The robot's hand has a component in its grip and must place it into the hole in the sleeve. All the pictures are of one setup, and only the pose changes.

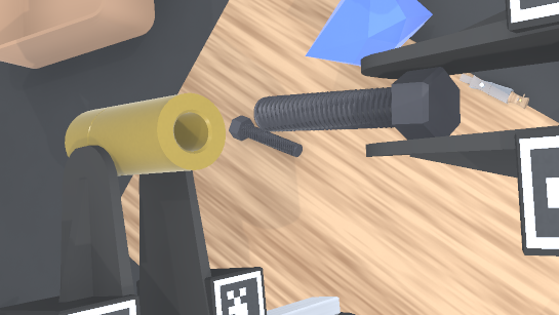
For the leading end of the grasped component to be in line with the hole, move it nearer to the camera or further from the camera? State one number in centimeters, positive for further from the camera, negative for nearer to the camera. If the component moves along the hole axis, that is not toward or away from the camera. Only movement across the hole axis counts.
-0.30
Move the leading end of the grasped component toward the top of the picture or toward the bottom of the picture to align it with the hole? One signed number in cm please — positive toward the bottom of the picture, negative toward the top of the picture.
0.17
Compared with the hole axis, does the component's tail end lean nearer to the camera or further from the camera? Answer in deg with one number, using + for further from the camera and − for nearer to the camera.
-1

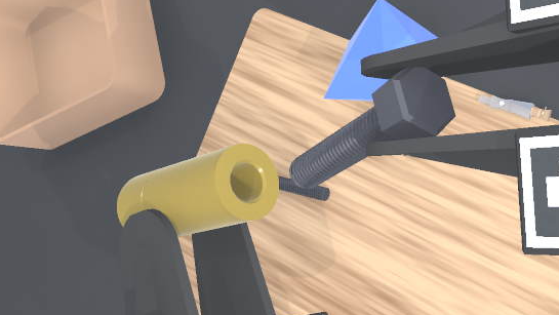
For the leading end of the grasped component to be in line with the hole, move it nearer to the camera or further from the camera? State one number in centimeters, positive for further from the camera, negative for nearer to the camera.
-0.53
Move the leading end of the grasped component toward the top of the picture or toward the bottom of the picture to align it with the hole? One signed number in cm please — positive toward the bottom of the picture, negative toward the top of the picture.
-0.14
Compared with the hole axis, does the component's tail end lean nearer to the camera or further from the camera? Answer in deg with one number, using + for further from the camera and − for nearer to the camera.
-14

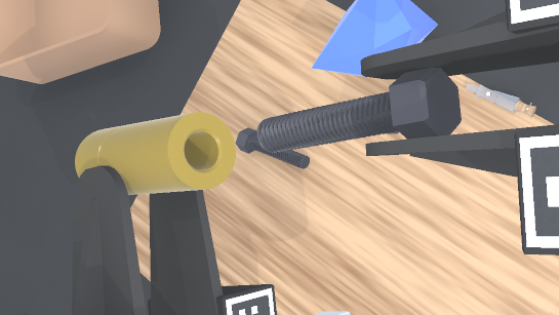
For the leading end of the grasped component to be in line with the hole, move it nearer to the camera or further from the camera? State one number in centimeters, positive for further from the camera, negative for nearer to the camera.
-0.28
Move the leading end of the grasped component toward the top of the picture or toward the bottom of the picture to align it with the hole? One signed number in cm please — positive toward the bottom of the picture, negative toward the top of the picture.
0.14
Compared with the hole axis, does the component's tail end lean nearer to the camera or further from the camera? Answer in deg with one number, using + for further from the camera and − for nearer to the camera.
-1

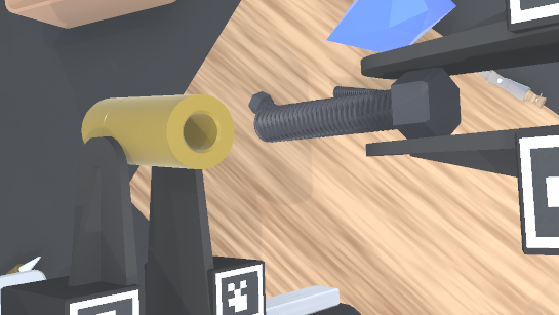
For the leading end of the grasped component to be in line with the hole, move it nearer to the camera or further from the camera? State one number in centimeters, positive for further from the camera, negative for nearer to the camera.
-0.01
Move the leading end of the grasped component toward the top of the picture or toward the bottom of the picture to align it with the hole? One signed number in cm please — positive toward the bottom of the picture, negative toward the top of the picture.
0.17
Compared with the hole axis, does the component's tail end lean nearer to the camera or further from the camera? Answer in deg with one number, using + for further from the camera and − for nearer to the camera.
2

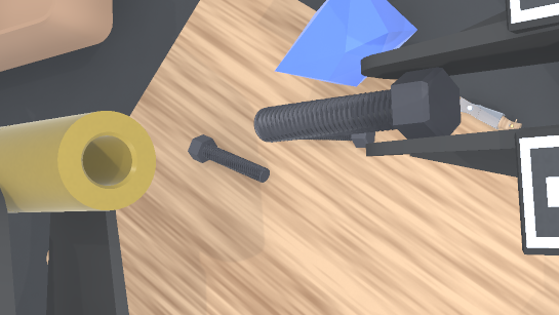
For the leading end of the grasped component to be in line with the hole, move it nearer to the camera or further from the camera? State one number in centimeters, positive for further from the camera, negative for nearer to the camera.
-3.08
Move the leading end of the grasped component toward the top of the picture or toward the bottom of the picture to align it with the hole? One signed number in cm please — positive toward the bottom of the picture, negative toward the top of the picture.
0.38
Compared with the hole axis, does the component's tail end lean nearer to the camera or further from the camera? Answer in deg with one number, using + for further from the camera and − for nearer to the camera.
-2

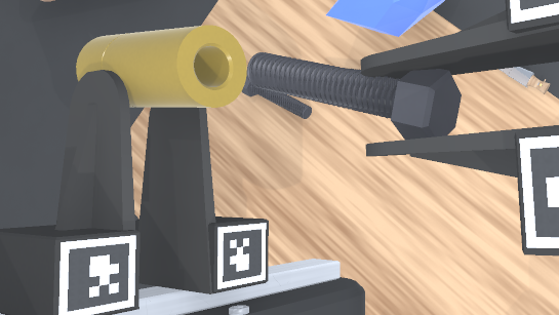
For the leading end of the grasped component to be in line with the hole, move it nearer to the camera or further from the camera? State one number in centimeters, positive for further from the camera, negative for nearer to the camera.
-0.26
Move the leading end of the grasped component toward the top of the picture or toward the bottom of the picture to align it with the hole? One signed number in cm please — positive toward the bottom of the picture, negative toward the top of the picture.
-0.11
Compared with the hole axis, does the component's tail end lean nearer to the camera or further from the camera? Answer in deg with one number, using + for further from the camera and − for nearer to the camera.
3

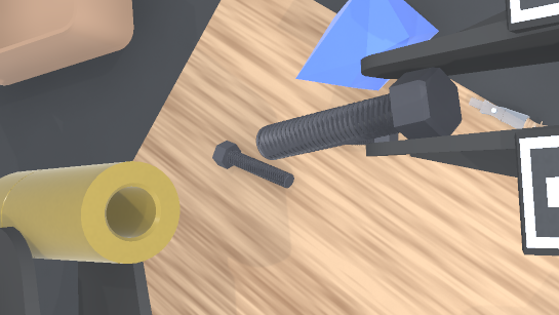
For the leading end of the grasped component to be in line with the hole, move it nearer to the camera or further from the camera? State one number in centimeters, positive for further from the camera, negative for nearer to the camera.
-2.99
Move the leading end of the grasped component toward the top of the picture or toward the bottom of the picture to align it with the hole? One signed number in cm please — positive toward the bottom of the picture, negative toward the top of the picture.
1.19
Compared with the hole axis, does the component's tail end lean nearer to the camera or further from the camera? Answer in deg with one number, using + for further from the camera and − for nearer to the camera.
0

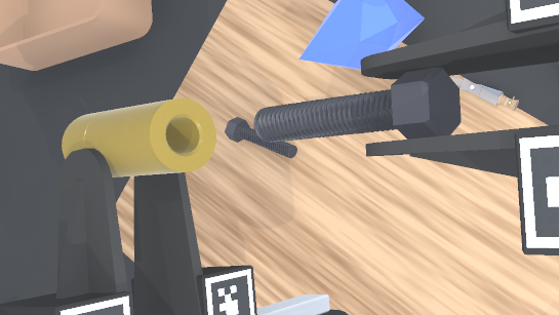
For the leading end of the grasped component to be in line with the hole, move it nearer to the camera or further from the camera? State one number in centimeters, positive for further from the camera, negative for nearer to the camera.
0.00
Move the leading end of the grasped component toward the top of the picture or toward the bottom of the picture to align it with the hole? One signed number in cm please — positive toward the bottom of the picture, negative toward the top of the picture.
0.00
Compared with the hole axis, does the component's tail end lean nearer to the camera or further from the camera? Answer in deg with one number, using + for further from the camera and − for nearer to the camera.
0
